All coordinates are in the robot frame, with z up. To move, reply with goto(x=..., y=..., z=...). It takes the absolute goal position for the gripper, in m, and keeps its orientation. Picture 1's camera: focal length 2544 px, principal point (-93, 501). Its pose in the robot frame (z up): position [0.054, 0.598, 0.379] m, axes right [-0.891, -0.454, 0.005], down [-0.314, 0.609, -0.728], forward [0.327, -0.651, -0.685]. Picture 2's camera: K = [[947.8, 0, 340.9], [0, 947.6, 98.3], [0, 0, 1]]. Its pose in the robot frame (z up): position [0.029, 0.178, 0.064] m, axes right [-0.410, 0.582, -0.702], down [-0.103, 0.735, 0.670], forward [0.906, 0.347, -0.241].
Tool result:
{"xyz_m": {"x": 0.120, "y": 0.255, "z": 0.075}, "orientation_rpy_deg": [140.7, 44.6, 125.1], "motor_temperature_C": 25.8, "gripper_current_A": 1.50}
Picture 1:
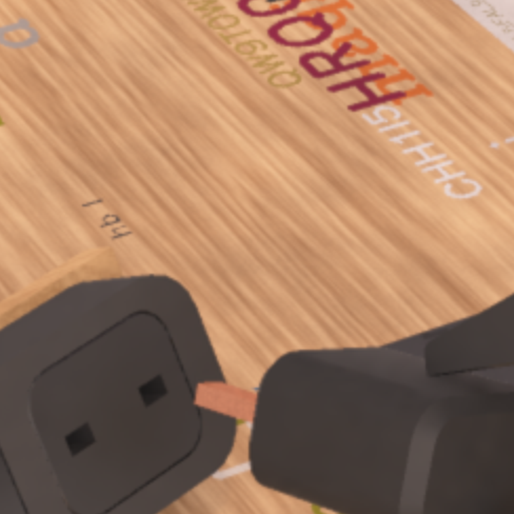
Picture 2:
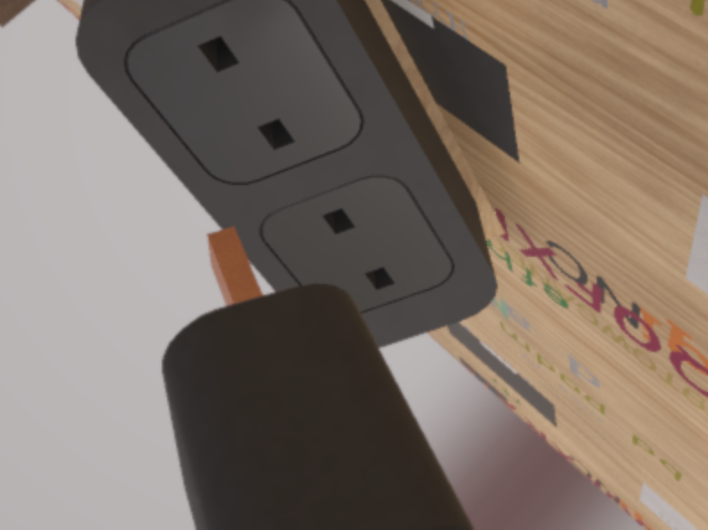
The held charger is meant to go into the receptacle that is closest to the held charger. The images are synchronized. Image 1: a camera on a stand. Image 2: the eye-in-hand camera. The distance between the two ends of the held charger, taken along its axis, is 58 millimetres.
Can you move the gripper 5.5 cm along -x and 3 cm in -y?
goto(x=0.065, y=0.225, z=0.075)
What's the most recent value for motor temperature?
25.8 C
